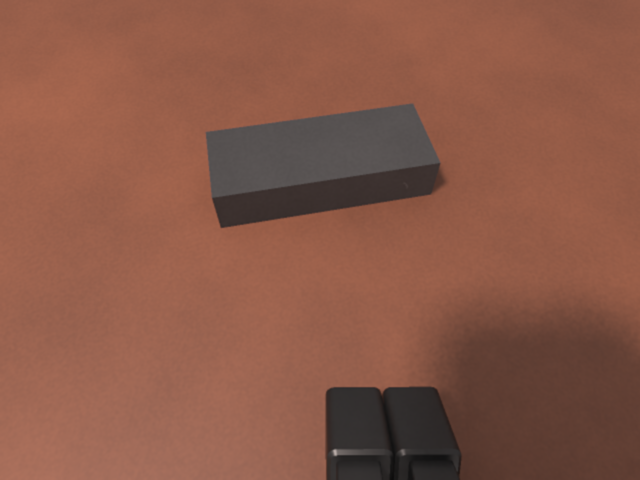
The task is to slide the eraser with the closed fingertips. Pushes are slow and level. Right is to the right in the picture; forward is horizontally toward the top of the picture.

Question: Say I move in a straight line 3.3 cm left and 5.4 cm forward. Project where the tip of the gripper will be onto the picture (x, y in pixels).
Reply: [219, 179]

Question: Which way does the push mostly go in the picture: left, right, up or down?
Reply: up

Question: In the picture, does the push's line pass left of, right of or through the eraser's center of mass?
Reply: Left of it

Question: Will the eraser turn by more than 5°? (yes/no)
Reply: yes
